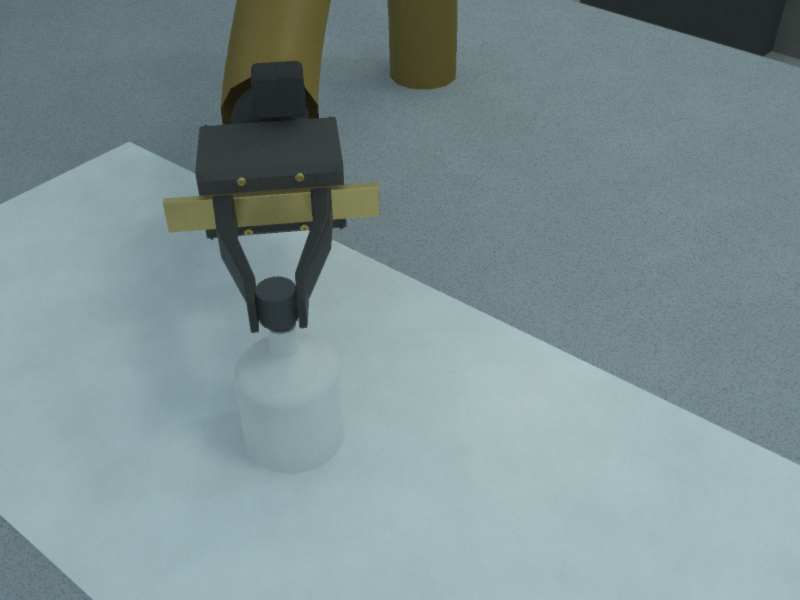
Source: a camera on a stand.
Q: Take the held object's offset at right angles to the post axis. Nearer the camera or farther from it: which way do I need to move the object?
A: Farther from it.
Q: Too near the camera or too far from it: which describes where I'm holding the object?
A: Too near the camera.
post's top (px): (281, 324)
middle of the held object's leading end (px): (278, 317)
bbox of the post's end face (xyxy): [267, 315, 296, 333]
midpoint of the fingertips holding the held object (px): (277, 315)
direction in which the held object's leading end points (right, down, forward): [0.01, 0.77, 0.64]
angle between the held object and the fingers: 90°
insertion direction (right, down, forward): [0.01, 0.77, 0.64]
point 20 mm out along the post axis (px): (278, 295)
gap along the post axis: 7.1 mm
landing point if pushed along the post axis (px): (280, 327)
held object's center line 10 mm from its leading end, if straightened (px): (277, 302)
